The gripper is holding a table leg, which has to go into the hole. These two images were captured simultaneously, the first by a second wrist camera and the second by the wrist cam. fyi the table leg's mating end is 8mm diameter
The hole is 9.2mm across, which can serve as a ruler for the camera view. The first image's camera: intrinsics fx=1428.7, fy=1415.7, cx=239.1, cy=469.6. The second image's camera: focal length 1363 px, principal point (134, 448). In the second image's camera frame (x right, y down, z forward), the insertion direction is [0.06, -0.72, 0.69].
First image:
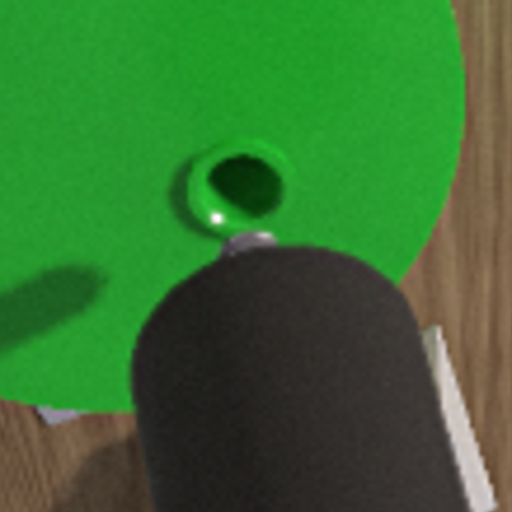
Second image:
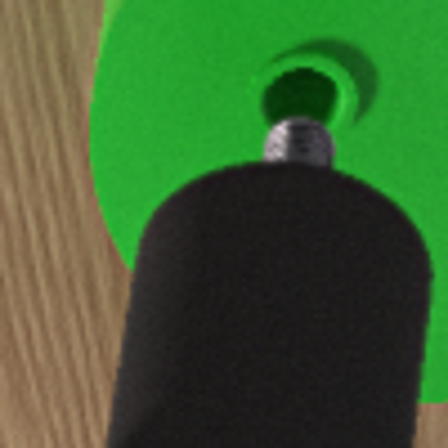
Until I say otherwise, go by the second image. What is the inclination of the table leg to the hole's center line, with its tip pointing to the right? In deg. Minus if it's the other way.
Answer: +6
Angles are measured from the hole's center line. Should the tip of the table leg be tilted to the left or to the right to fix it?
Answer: The tip should be tilted to the left.
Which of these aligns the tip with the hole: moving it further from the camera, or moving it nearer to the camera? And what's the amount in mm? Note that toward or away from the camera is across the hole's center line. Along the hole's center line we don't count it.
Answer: further, 1.9 mm
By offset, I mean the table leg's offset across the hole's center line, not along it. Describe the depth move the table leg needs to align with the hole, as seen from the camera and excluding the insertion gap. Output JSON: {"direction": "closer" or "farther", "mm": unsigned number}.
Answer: {"direction": "farther", "mm": 1.9}
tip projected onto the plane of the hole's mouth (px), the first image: (247, 204)
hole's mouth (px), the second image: (302, 103)
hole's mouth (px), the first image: (241, 192)
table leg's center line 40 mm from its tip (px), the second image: (264, 406)
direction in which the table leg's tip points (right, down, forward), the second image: [0.16, -0.75, 0.64]
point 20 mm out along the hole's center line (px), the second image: (307, 203)
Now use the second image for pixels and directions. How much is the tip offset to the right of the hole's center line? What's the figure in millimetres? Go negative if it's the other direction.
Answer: -0.4
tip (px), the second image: (300, 145)
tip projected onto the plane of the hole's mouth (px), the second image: (298, 90)
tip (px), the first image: (249, 259)
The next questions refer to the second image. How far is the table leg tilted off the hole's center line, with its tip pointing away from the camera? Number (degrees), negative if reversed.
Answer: -3
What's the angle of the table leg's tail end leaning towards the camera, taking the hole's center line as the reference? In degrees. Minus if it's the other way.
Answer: -3
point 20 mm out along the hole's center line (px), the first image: (244, 290)
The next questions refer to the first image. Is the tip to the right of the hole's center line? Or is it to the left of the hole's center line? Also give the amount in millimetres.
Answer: right, 0.6 mm
